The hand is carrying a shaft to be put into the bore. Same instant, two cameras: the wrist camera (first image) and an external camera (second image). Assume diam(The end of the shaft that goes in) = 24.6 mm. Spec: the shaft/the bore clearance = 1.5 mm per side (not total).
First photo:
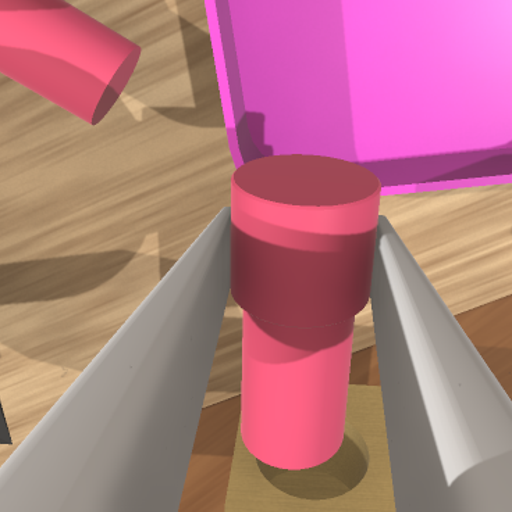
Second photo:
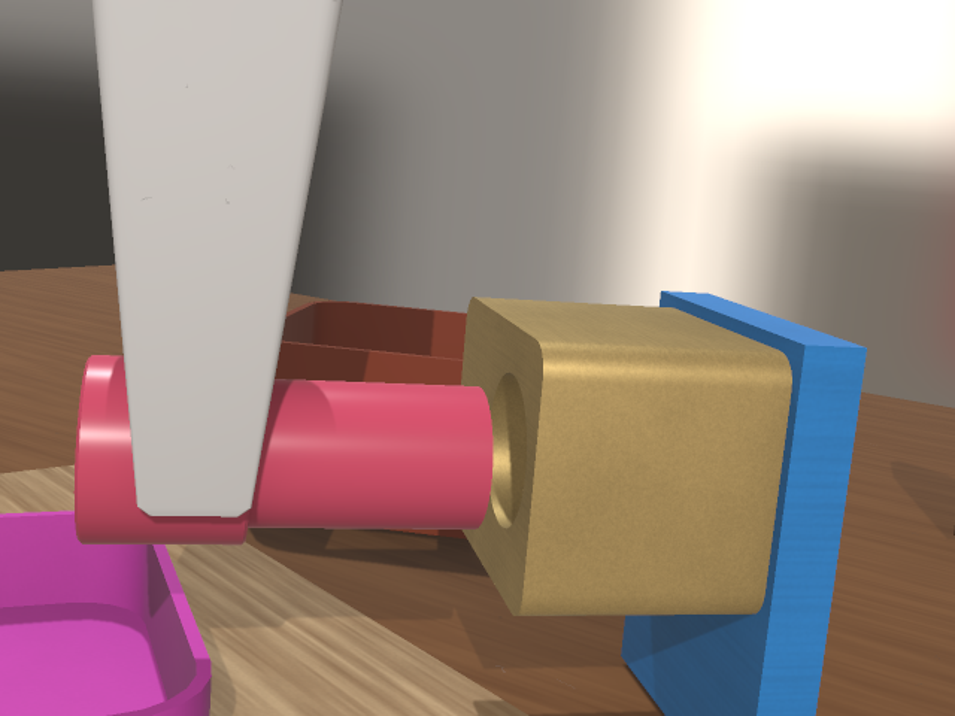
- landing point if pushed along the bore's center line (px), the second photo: [513, 458]
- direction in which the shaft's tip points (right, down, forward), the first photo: [-0.05, 0.93, 0.36]
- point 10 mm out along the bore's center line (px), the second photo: [451, 448]
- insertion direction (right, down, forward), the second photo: [0.97, 0.04, 0.22]
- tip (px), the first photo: [292, 428]

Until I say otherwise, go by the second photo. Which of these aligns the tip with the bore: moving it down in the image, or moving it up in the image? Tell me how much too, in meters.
0.0015 m up

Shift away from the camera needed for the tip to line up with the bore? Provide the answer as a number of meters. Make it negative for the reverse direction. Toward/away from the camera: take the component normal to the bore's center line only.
0.0050
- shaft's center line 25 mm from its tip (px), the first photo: [297, 340]
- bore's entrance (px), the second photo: [506, 449]
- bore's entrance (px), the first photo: [312, 451]
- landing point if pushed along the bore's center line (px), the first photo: [291, 449]
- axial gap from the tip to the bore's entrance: 0.0067 m
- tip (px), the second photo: [475, 457]
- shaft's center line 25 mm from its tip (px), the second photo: [330, 454]
